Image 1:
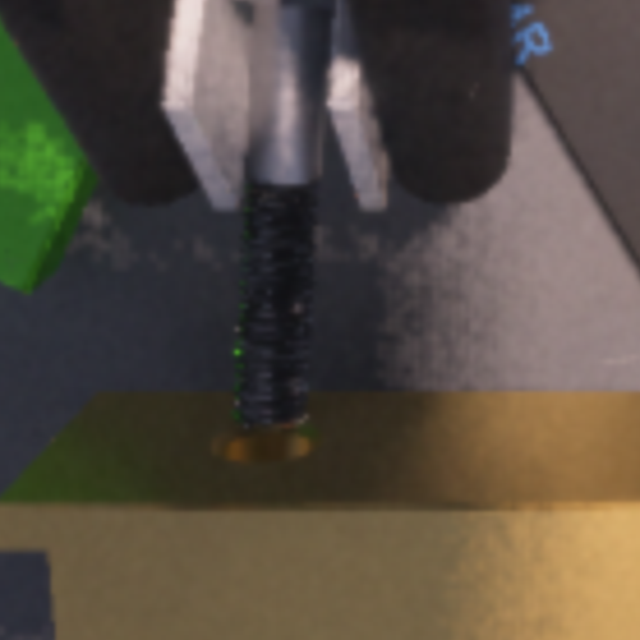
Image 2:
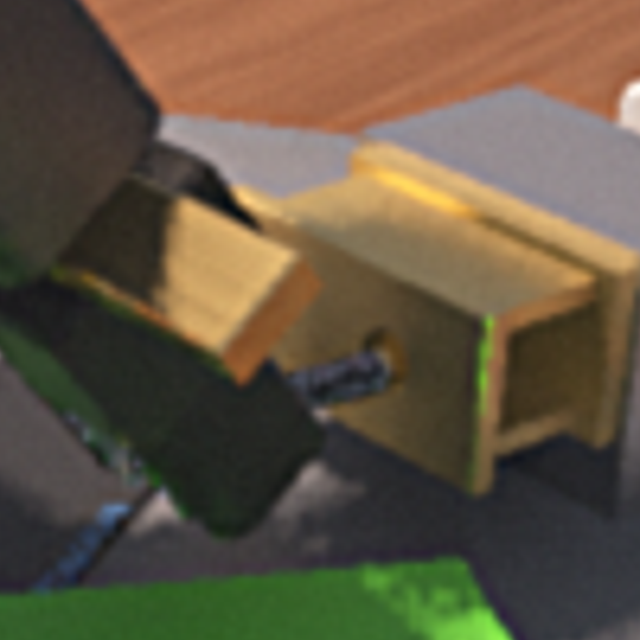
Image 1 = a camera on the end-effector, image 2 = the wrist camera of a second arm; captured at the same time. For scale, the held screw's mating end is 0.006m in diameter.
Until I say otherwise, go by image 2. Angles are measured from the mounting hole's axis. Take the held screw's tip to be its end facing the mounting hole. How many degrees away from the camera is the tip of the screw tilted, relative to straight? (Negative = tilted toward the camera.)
-5°

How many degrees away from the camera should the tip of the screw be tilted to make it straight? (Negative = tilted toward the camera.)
5°

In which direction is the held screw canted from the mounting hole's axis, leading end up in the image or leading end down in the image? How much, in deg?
down, 3°
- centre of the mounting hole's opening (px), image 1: [267, 441]
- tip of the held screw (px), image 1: [269, 417]
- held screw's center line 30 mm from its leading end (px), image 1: [290, 43]
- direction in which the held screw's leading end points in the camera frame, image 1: [-0.10, 0.97, 0.21]
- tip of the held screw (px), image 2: [375, 371]
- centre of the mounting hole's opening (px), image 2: [385, 360]
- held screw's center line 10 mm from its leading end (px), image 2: [313, 388]
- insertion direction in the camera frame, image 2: [0.80, -0.30, 0.51]
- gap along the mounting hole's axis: 2 mm
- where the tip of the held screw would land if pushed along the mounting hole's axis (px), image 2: [384, 368]
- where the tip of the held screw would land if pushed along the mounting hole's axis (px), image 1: [269, 436]
